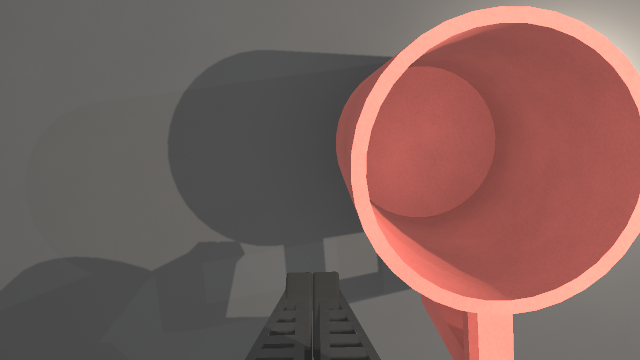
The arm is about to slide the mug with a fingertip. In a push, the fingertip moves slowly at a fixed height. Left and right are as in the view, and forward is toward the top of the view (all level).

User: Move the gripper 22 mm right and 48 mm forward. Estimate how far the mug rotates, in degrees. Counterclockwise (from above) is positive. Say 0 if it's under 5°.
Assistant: -27
